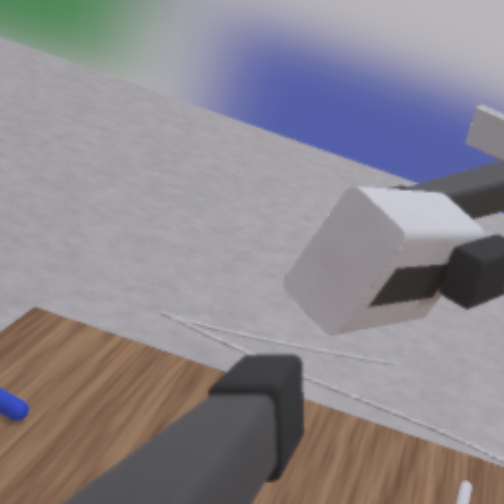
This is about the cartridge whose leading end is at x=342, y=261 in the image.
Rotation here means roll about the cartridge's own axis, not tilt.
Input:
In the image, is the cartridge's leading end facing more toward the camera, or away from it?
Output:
Toward

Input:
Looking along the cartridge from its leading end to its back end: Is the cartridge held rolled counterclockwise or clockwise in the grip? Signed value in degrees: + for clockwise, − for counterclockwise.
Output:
15
